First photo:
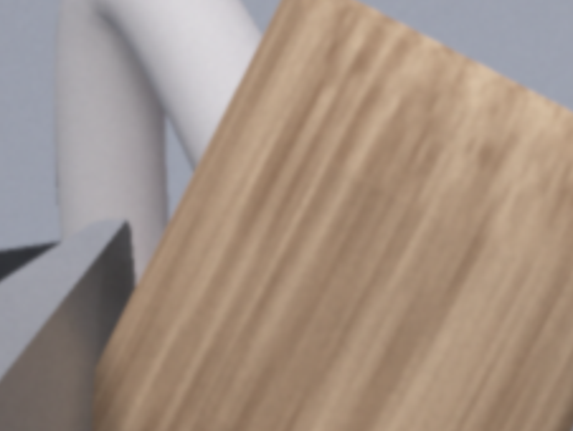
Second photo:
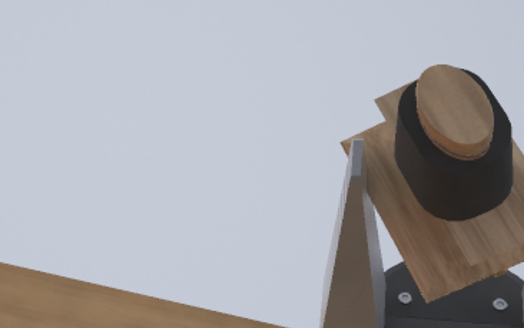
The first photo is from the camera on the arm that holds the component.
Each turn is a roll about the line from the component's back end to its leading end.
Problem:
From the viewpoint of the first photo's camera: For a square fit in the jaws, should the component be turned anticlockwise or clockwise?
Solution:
Anticlockwise

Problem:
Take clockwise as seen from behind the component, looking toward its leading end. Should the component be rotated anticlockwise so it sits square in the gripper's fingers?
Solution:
Yes

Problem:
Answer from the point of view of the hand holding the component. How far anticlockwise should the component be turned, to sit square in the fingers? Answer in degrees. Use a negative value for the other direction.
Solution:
28
